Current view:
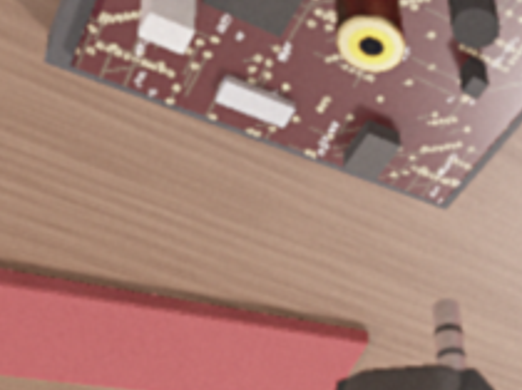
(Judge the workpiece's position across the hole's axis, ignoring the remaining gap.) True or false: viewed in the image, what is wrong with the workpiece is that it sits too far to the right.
True
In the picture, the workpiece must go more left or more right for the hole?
More left
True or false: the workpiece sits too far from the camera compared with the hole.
True
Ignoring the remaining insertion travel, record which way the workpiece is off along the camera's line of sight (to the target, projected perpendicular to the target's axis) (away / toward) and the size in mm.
Away, 3.7 mm
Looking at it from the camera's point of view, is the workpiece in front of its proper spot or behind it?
behind
